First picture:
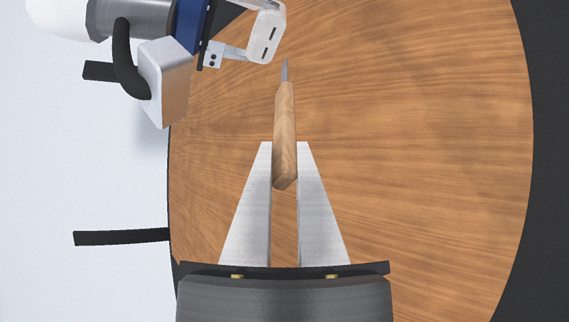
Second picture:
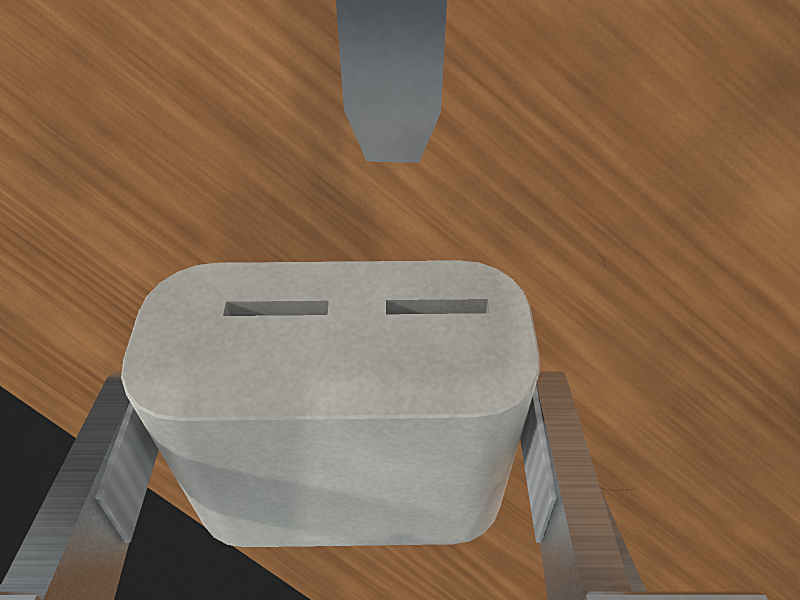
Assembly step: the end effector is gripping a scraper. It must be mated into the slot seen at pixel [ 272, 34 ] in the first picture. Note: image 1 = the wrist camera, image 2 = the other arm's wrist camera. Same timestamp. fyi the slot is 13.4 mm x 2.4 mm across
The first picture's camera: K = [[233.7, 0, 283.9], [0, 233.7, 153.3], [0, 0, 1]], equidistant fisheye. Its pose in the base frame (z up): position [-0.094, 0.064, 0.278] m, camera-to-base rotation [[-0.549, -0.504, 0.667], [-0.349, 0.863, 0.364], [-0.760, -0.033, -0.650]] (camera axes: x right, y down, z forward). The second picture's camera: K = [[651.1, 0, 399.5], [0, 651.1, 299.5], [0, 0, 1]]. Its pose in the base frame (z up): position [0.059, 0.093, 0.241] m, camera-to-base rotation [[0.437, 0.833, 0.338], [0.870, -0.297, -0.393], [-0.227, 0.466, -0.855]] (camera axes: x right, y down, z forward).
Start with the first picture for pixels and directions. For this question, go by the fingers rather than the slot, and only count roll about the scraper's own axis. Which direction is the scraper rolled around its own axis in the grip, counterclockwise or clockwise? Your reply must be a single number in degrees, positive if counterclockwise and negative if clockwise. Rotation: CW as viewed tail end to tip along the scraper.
-24

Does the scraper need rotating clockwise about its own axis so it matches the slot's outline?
no

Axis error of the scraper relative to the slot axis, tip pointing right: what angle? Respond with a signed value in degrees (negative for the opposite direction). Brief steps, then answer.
Tip at (284, 60)
50 mm back along its center line: (284, 97)
If it were straight, that would be at (284, 97)
The difference has a component of 0.0 px right
At about 1.44 px/mm, that's 0.0 / 1.44 = 0.0 mm
Its tail end leans asin(0.0 / 50) = 0° that way
So: 0

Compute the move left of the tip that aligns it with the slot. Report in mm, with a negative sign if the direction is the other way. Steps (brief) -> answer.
Tip at (284, 60), slot at (272, 34)
Gap along the axis ≈ 10.6 mm
Pushed straight in, it lands at (284, 53)
Its miss has a component of 12.9 px right
Scale that way ≈ 1.16 px/mm
Offset = 12.9 / 1.16 = 11.1 mm
So: +11.1

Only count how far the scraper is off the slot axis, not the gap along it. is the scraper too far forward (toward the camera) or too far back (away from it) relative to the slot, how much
too far back, 19.7 mm

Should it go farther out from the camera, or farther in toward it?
Farther in toward the camera, 19.7 mm.
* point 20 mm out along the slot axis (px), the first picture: (271, 44)
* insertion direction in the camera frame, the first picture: [0.00, -0.82, 0.58]
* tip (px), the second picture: (392, 160)
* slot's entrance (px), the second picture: (276, 308)
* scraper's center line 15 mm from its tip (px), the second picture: (392, 56)
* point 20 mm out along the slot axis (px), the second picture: (249, 188)
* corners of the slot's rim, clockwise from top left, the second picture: (225, 301), (328, 300), (327, 315), (222, 316)
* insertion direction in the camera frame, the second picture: [0.00, 0.65, 0.76]
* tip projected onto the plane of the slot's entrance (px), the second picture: (393, 219)

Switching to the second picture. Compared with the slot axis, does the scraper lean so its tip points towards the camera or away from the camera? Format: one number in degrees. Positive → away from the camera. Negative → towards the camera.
0

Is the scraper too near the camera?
No

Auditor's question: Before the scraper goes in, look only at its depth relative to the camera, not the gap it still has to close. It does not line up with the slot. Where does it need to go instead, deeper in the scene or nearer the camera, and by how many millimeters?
Nearer the camera, 14.7 mm
